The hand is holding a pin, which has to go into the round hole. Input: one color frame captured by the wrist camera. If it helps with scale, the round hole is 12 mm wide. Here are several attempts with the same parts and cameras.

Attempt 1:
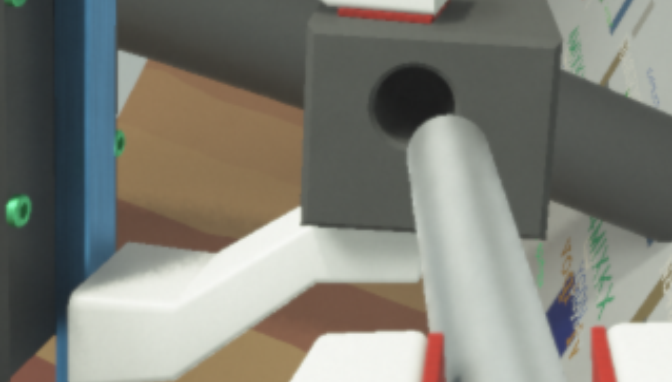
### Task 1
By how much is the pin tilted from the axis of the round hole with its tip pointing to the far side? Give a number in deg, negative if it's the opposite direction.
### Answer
-2
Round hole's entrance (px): (414, 107)
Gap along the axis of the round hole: 18 mm

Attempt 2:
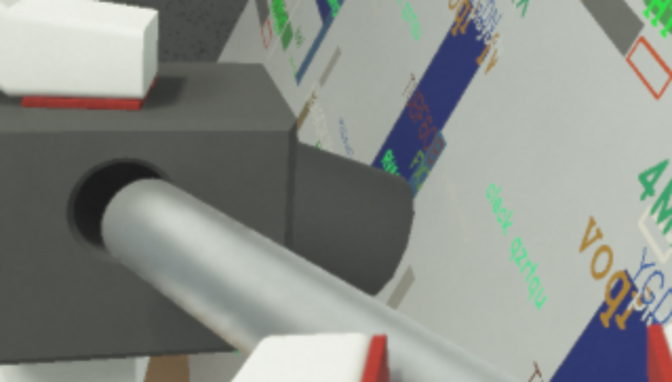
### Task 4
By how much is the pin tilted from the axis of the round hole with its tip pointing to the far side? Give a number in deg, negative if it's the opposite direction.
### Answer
0
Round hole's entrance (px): (124, 210)
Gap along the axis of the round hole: 3 mm

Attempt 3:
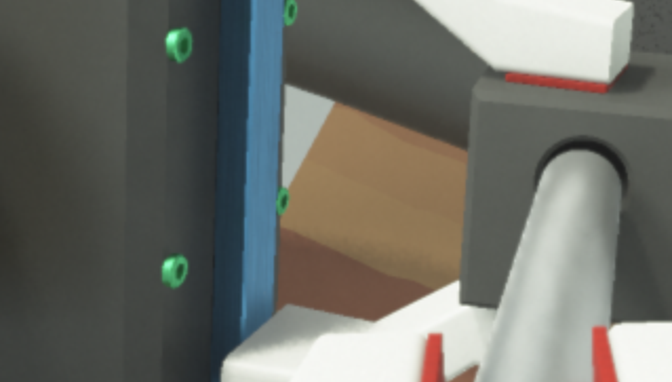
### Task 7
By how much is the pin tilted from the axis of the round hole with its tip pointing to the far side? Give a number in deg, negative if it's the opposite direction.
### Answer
0
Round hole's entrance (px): (583, 184)
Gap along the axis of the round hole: 2 mm

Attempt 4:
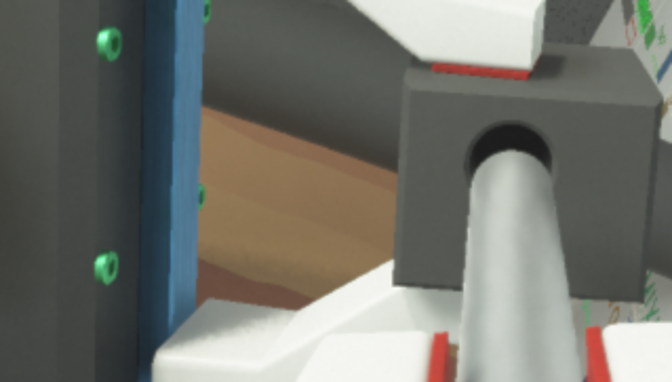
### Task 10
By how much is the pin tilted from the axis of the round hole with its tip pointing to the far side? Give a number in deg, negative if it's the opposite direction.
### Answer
0
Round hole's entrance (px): (510, 166)
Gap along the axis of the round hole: 11 mm
